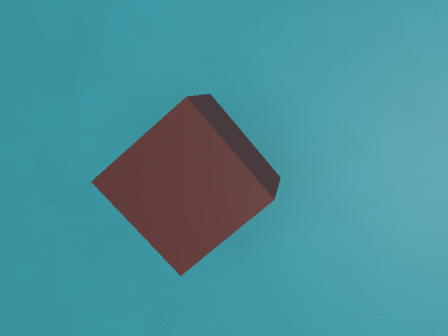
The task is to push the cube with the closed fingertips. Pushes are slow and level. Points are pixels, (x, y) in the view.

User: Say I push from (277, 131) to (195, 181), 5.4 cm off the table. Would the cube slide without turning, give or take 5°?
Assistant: Yes
